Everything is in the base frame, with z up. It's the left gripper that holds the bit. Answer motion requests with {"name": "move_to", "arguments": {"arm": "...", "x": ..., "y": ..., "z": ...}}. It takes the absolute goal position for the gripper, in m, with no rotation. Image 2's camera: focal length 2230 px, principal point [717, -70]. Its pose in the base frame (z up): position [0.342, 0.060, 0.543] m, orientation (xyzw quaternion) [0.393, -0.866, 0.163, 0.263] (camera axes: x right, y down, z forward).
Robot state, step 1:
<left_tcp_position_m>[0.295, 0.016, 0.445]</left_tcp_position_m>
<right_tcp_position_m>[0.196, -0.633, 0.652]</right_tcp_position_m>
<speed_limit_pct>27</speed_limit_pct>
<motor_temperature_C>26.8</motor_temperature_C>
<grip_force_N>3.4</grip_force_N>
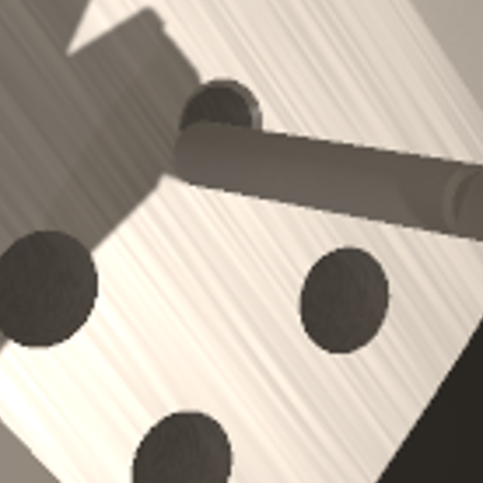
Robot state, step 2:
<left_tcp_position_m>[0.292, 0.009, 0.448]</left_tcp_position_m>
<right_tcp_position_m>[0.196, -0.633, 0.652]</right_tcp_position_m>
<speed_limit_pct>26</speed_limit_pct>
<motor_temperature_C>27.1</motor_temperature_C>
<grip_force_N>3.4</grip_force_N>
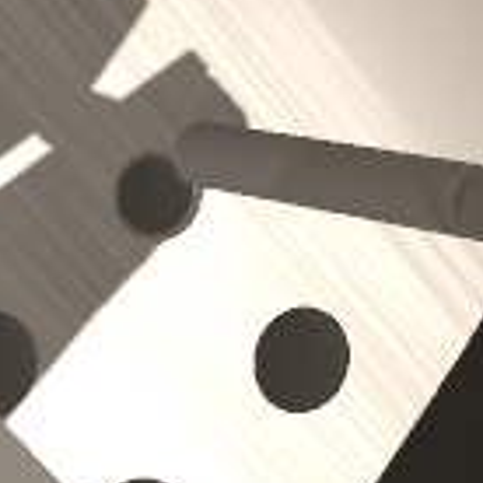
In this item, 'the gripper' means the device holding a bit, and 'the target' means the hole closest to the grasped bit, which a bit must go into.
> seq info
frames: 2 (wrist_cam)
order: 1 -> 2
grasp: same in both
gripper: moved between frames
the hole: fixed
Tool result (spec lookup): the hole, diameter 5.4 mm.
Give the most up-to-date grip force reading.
3.4 N
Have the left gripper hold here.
{"name": "move_to", "arguments": {"arm": "left", "x": 0.292, "y": 0.009, "z": 0.448}}
